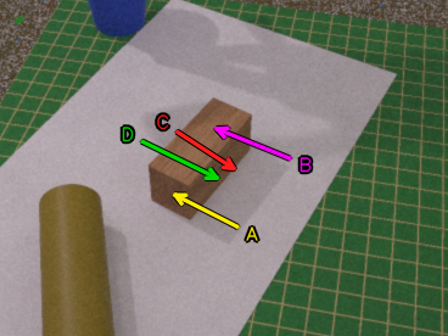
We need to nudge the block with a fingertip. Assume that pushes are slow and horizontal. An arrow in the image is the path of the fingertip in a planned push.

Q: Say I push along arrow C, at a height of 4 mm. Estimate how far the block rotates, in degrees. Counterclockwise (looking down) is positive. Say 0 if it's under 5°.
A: -58

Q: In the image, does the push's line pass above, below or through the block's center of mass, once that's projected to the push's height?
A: Above it

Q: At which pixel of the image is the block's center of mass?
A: (202, 157)

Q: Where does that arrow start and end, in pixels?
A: From (177, 132) to (233, 168)
